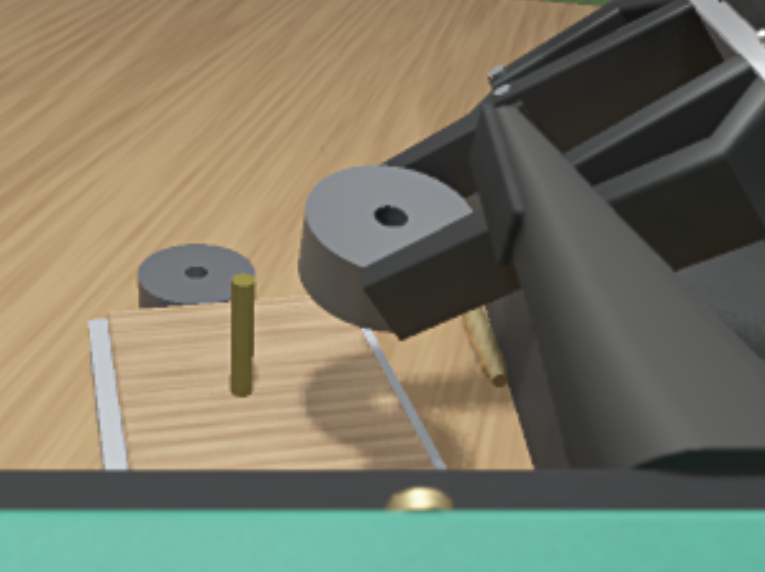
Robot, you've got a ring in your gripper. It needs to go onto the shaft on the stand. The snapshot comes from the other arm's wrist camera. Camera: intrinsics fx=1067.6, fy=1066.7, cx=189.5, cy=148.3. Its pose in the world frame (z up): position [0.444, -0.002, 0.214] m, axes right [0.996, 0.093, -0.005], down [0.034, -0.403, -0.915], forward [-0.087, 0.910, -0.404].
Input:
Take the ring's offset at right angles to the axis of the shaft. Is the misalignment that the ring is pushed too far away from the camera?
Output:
No
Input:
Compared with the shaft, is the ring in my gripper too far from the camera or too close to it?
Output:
It's too close to the camera.
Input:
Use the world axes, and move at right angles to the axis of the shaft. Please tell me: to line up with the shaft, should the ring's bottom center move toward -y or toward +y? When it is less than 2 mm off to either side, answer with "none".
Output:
+y
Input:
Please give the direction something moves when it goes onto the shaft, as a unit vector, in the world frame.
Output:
[0.00, 0.00, -1.00]
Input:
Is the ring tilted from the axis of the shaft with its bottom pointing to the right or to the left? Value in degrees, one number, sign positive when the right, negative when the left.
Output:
-4
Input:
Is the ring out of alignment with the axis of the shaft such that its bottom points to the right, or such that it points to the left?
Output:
left
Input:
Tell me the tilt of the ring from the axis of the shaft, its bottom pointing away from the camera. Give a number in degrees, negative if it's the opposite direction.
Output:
12
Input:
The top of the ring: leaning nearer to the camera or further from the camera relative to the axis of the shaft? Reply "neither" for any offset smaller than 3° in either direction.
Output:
nearer
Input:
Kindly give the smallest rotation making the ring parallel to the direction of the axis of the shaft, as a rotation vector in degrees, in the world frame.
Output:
[-12, -4, 0]
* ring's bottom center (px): [379, 274]
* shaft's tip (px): [243, 279]
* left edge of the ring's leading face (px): [297, 265]
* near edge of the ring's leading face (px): [380, 332]
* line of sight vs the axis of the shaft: 59°
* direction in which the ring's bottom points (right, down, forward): [-0.04, 0.81, 0.58]
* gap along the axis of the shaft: 1.16 cm
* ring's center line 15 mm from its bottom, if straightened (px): [383, 222]
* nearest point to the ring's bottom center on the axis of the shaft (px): [244, 242]
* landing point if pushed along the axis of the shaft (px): [376, 312]
